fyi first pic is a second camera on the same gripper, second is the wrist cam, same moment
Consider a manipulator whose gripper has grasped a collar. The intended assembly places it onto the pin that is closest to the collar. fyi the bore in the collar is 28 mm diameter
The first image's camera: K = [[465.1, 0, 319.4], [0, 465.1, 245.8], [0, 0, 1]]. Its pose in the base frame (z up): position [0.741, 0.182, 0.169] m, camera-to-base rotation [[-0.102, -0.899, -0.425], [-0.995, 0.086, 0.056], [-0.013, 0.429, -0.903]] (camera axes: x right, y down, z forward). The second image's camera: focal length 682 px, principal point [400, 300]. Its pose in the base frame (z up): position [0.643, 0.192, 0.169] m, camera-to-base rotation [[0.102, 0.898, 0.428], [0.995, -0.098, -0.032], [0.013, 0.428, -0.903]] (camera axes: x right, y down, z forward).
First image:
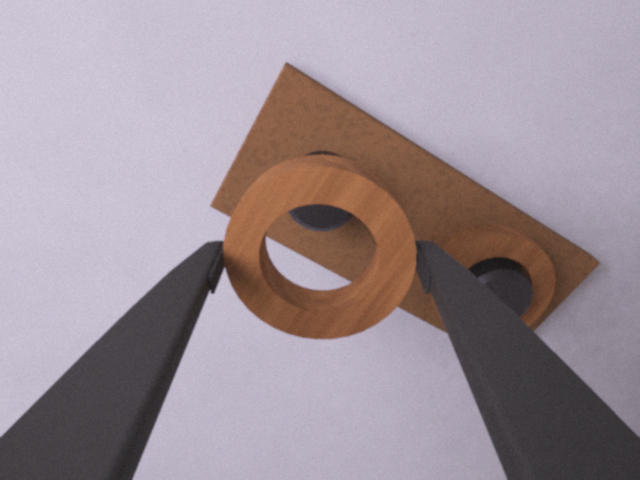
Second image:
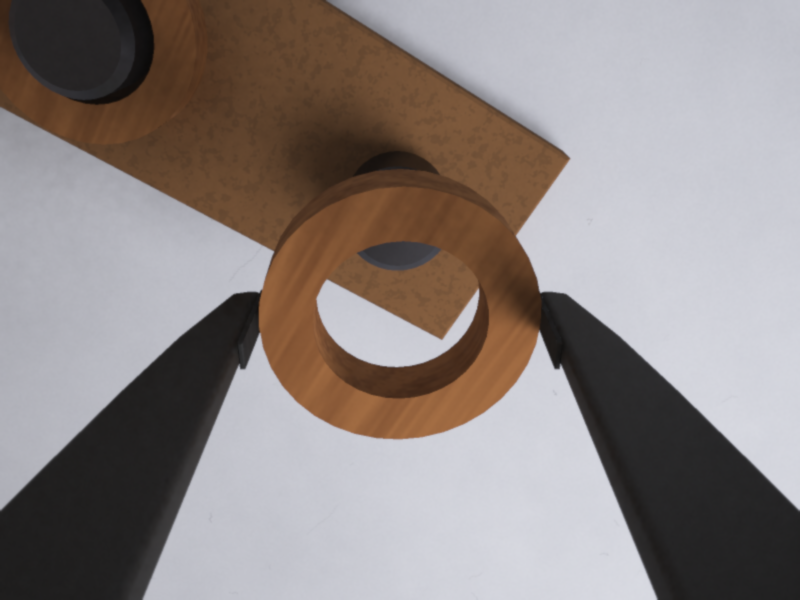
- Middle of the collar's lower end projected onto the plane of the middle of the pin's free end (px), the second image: [396, 228]
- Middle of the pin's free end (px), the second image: [397, 223]
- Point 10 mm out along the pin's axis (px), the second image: [398, 239]
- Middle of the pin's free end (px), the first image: [321, 199]

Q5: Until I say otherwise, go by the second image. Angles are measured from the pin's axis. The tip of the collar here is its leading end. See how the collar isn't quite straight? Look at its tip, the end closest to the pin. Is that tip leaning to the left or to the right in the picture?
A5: Left

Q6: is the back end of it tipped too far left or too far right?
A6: right
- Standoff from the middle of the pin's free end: 34.9 mm

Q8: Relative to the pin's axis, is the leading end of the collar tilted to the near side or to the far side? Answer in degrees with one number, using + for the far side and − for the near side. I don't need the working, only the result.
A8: 0
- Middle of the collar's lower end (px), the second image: [398, 296]

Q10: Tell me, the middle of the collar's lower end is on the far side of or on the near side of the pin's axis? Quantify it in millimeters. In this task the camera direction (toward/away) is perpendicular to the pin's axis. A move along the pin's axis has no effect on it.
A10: Far side, 1.3 mm

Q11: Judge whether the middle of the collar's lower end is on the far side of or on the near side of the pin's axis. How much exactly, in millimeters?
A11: Far side, 1.3 mm
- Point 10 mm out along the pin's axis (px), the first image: [321, 211]

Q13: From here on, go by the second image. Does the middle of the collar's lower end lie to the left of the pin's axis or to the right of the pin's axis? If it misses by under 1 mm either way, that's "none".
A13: none
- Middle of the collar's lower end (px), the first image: [321, 242]
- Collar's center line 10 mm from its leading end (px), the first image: [318, 260]
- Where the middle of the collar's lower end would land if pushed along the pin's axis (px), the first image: [322, 196]
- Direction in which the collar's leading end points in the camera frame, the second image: [-0.05, -0.43, 0.90]

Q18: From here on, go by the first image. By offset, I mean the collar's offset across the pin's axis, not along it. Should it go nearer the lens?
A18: No
